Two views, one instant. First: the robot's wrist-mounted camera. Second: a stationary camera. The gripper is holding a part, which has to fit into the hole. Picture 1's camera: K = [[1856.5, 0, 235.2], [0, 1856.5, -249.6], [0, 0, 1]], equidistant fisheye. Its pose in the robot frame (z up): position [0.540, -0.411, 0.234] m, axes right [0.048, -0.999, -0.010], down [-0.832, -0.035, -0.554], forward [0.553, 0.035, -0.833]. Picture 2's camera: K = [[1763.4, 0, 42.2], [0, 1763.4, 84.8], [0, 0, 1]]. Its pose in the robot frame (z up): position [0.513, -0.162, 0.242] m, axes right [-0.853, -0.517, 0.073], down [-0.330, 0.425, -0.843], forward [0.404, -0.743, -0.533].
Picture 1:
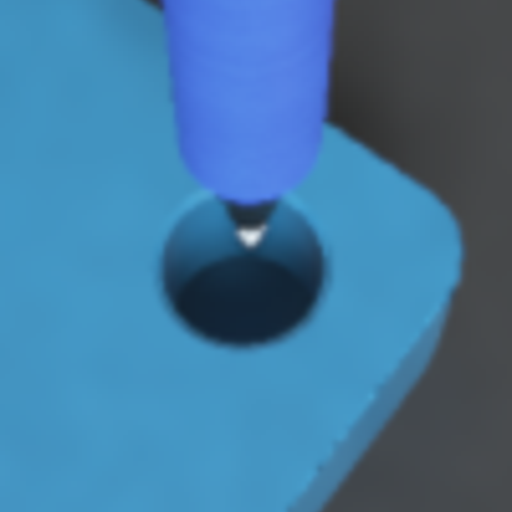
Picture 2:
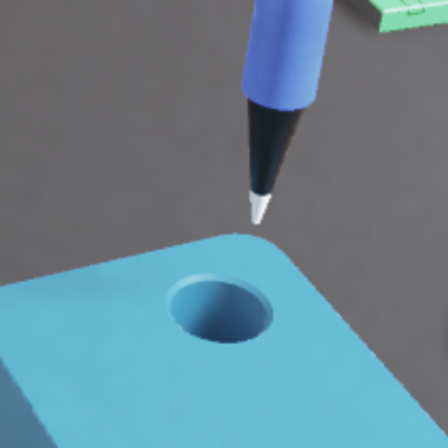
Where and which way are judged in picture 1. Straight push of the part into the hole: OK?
No. Shift the part 3.9 mm further from the camera. Then push it straight in.
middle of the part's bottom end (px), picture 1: (250, 237)
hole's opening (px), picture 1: (242, 264)
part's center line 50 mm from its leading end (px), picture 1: (248, 27)
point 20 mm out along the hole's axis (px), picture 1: (241, 204)
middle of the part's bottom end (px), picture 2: (255, 221)
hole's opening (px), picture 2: (219, 307)
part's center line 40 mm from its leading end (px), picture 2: (288, 30)
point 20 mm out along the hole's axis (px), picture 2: (233, 221)
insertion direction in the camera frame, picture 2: [-0.07, 0.84, 0.53]
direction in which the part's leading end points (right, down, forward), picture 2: [-0.07, 0.84, 0.53]
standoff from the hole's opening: 21.1 mm
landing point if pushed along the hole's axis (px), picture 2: (240, 312)
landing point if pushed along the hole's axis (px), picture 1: (251, 297)

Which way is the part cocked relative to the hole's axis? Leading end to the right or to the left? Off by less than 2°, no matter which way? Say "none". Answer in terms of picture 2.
none
